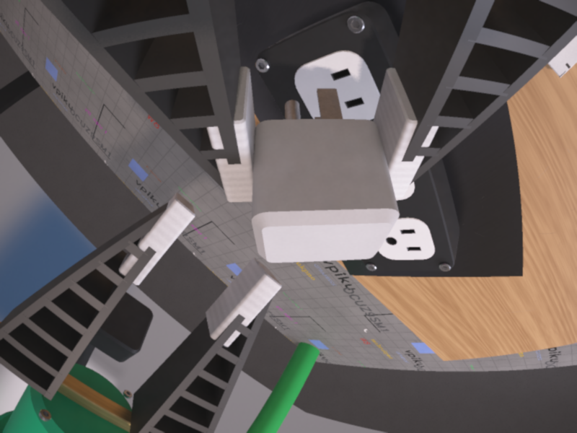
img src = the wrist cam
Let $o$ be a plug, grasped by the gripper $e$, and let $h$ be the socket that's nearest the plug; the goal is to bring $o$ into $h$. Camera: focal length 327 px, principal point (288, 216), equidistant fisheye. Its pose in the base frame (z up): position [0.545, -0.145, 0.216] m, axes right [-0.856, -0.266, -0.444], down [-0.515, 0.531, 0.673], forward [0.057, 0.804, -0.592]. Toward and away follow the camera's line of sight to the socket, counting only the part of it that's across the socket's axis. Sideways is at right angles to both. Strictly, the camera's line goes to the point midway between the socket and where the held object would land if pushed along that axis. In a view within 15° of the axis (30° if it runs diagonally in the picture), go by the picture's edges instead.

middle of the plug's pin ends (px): (309, 104)
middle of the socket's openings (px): (336, 92)
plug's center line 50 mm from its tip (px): (324, 241)
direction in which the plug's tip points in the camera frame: [-0.03, -0.87, 0.49]
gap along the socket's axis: 23.3 mm
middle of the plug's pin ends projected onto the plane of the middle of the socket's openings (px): (333, 79)
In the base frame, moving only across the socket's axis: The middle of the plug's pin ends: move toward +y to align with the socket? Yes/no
yes
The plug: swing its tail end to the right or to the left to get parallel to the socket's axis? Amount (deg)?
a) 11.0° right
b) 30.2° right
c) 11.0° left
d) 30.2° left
d
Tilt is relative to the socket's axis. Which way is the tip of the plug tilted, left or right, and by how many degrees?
Left, 30.2 degrees
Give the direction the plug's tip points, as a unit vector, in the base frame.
[0.50, -0.06, -0.86]
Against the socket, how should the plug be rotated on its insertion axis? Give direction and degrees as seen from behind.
Anticlockwise 34.5°
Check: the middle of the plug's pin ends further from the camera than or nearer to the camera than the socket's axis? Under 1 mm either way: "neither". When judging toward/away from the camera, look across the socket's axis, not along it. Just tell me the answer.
nearer
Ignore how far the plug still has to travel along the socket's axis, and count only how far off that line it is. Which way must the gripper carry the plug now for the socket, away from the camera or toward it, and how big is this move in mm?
Away from the camera, 3.6 mm.
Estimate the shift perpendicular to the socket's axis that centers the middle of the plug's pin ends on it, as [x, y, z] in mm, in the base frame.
[-3.3, 4.6, 0.0]
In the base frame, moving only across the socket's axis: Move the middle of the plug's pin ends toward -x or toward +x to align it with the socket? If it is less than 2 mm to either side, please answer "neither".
-x
